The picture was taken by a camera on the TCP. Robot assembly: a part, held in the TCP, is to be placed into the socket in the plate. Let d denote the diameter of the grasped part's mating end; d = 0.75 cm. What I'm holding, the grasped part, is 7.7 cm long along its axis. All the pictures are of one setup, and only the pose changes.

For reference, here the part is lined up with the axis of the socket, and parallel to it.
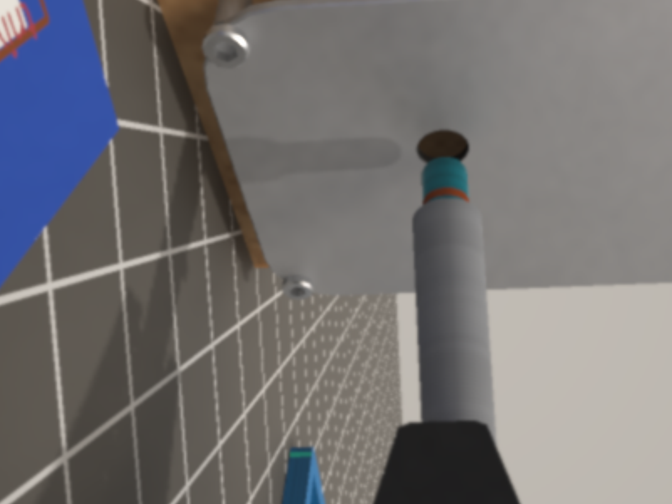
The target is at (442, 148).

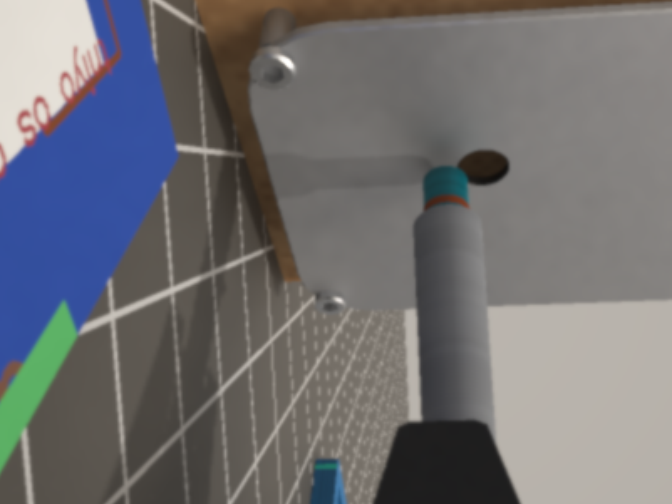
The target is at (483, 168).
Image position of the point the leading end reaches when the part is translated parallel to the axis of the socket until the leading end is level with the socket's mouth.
(444, 168)

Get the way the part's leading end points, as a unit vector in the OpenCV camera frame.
[0.01, -0.78, 0.63]

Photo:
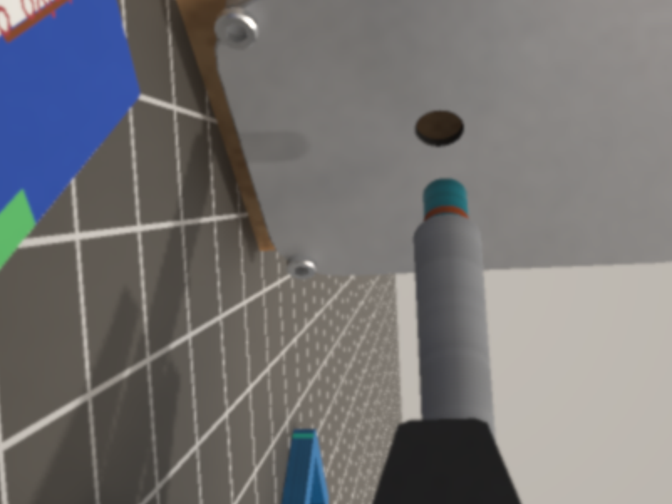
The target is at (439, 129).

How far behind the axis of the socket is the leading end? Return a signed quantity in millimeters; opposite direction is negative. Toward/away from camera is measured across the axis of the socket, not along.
1.9

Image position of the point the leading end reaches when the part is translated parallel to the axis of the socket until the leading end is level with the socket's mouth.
(441, 136)

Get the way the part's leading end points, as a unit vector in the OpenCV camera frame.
[0.01, -0.75, 0.66]

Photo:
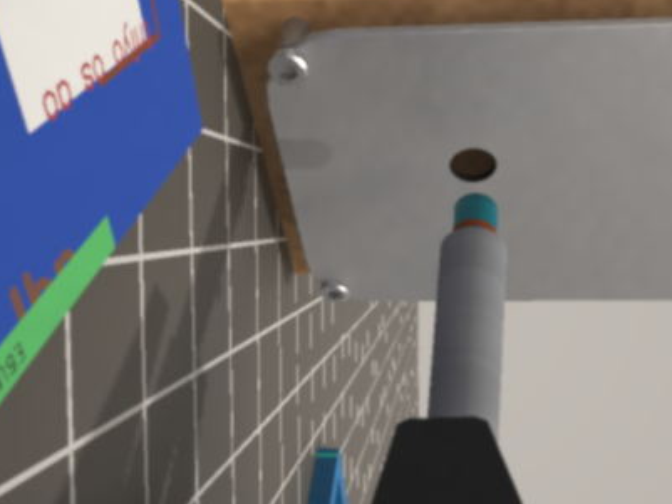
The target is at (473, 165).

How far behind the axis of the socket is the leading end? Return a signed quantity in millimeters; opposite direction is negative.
-4.0

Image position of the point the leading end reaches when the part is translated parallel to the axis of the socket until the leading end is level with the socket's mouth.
(474, 149)

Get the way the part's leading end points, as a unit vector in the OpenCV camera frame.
[0.12, -0.71, 0.69]

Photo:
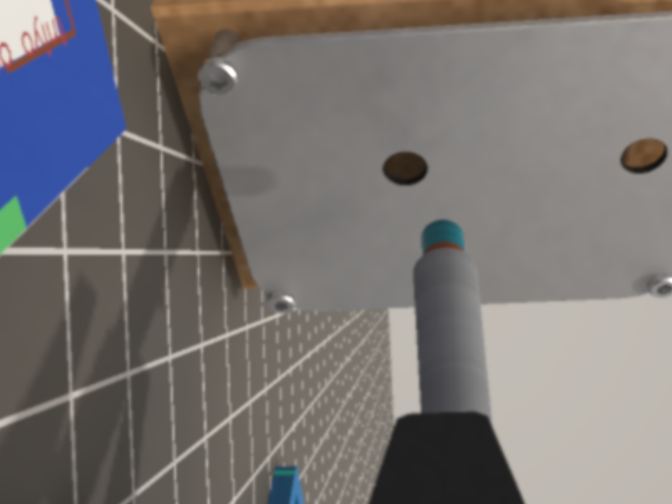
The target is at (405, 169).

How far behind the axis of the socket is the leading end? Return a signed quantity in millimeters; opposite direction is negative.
0.6

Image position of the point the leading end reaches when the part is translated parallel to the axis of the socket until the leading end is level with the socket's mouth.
(438, 169)

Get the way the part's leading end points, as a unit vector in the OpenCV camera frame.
[0.01, -0.63, 0.78]

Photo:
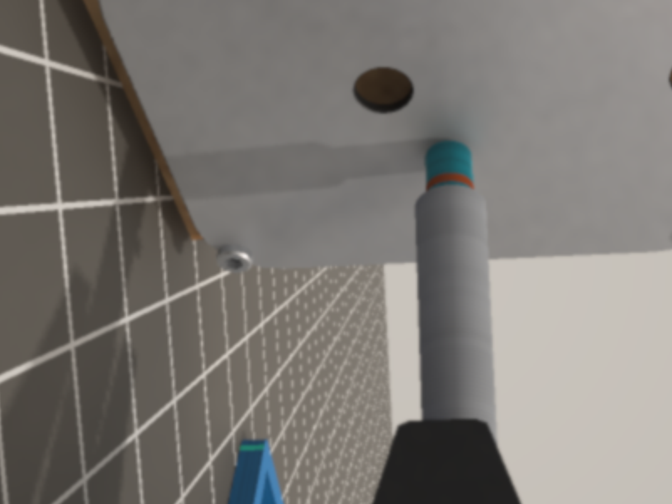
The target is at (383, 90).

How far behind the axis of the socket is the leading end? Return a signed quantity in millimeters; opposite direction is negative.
13.6

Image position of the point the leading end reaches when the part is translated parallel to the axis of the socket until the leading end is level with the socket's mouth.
(448, 153)

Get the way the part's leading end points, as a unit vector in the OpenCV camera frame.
[0.01, -0.83, 0.55]

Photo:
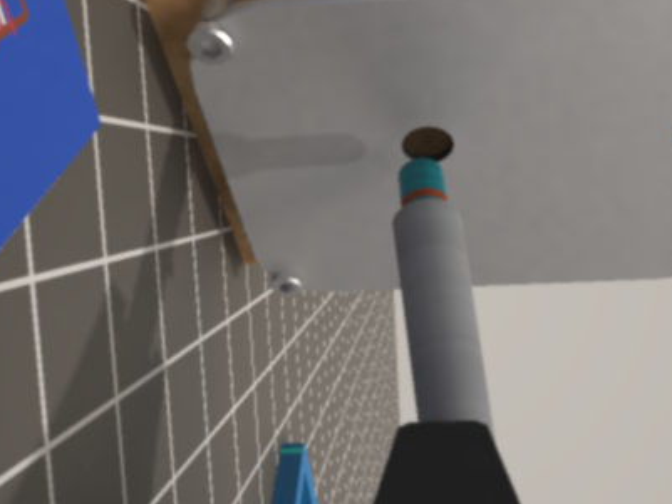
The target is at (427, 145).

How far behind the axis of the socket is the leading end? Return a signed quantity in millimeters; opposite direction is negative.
-0.3

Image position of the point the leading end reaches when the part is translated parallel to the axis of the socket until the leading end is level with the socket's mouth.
(419, 144)

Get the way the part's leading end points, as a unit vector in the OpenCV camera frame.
[-0.08, -0.79, 0.61]
